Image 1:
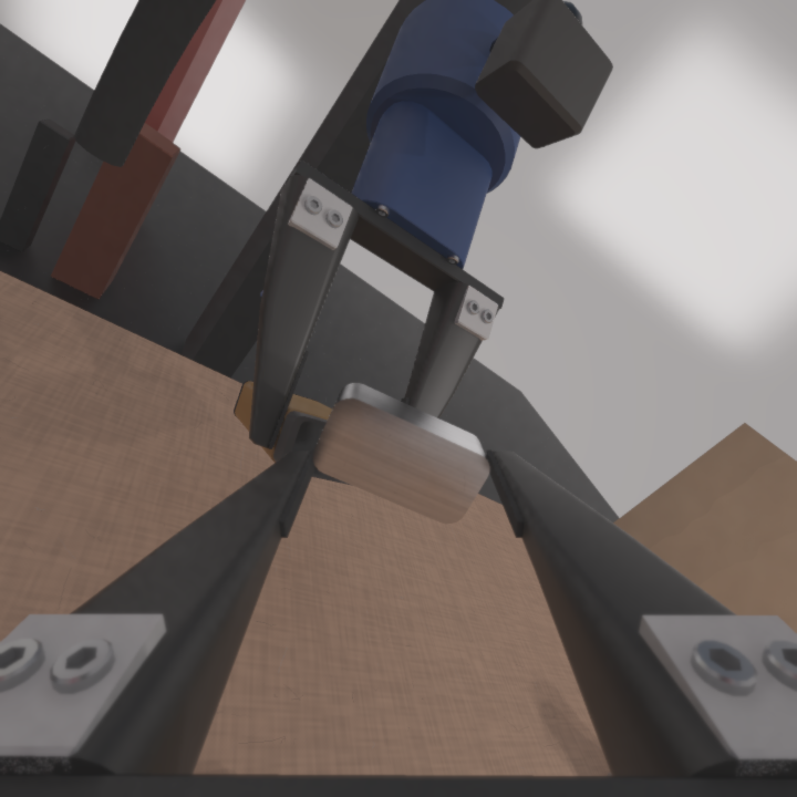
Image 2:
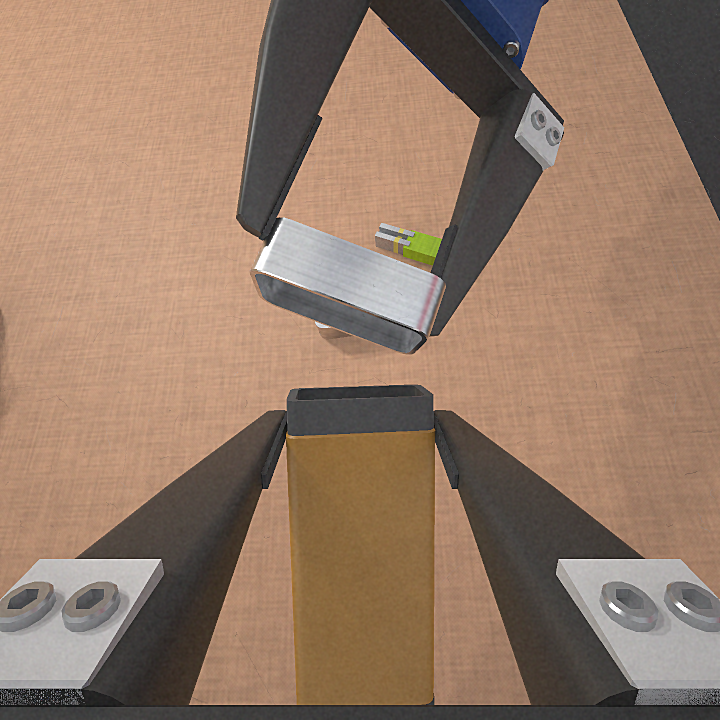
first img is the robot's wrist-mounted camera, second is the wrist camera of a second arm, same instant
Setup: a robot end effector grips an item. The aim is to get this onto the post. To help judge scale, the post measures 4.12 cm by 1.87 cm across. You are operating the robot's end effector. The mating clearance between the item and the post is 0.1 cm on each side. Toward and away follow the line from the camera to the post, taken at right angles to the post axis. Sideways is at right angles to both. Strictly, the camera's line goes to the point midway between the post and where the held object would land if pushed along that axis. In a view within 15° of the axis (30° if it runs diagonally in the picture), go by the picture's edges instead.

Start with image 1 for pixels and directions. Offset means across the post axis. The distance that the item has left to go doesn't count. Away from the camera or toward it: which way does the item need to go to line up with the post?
toward

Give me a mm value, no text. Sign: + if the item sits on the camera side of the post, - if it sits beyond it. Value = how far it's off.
-3

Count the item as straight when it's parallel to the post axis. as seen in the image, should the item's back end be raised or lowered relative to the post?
it should be raised.

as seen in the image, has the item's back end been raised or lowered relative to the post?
it's been lowered.

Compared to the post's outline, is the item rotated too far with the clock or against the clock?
with

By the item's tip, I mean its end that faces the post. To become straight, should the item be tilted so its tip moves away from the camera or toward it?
It should be tilted so its tip moves toward the camera.

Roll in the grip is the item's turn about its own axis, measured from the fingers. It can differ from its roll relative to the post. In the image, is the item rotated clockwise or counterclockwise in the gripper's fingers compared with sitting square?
clockwise

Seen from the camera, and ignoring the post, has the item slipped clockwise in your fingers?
Yes
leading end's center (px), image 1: [401, 442]
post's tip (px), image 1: [344, 455]
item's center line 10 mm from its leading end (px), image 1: [401, 456]
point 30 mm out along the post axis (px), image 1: [382, 483]
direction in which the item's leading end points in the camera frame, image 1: [0.01, -0.31, 0.95]
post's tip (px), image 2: [358, 392]
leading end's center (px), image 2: [337, 316]
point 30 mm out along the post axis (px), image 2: [357, 289]
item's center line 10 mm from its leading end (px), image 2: [350, 283]
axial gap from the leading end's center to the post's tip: 22 mm
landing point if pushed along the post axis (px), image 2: [339, 401]
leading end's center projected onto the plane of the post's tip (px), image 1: [371, 427]

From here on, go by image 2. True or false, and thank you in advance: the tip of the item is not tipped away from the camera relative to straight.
True

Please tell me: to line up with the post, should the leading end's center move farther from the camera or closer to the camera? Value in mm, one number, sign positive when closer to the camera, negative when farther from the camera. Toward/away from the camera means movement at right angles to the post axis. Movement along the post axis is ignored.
-12

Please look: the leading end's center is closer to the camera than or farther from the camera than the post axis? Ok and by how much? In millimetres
12 mm closer
